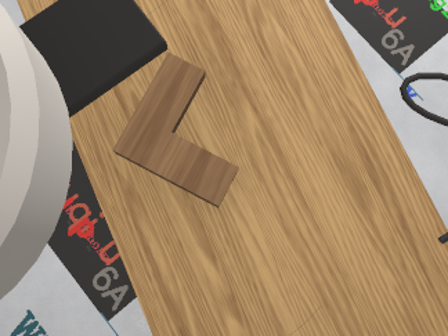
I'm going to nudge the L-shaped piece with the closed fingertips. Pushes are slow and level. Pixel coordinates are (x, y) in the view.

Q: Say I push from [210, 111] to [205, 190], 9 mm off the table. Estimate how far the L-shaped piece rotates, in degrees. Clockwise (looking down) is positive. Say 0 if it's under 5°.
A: 33
